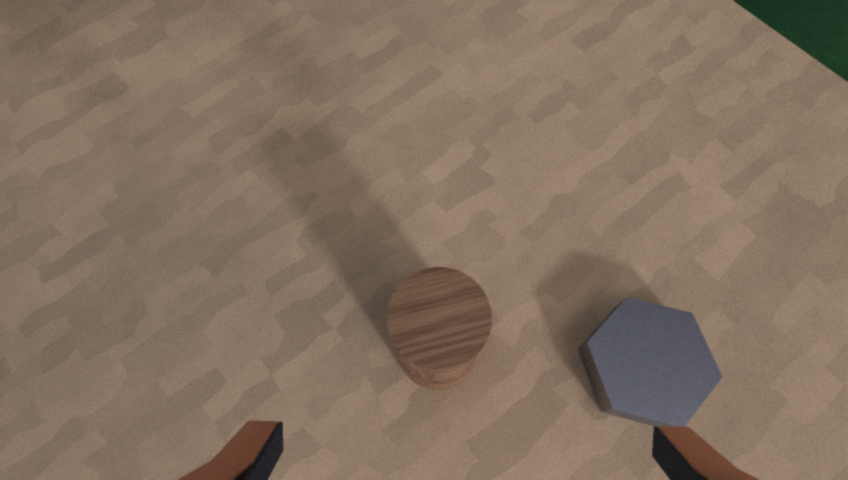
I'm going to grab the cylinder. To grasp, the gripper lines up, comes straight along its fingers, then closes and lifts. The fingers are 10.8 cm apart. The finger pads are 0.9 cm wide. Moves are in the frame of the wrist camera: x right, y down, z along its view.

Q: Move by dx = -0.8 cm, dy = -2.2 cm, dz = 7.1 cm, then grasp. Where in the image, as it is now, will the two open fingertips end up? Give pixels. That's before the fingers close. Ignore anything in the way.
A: (309, 322) and (562, 325)

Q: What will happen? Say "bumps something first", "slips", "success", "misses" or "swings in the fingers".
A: success

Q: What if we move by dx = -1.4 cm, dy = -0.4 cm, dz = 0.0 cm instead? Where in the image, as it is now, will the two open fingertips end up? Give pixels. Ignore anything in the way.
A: (236, 422) and (605, 427)

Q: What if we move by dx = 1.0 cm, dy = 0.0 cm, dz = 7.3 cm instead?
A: (351, 373) and (602, 376)

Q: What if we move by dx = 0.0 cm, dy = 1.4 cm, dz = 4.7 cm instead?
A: (316, 425) and (598, 429)

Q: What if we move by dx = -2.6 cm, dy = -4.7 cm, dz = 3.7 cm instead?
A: (238, 269) and (535, 272)
